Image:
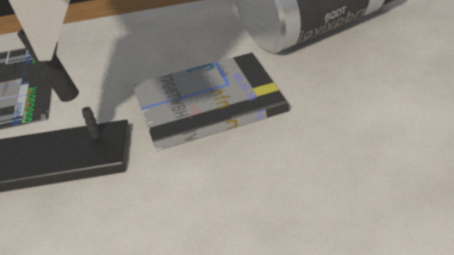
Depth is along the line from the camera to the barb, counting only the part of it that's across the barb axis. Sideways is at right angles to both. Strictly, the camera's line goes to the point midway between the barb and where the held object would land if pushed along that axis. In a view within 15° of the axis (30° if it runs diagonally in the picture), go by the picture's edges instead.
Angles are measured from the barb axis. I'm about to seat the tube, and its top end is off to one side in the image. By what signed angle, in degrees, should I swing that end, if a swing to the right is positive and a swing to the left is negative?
9.6°
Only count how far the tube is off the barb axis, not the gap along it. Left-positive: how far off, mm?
4 mm
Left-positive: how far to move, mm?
-4 mm
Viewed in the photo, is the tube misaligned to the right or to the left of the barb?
Left
